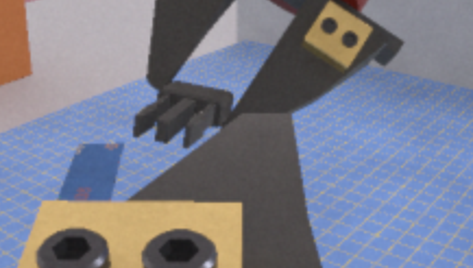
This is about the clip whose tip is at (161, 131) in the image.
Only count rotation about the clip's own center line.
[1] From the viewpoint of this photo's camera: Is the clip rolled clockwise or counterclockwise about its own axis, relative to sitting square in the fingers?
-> counterclockwise
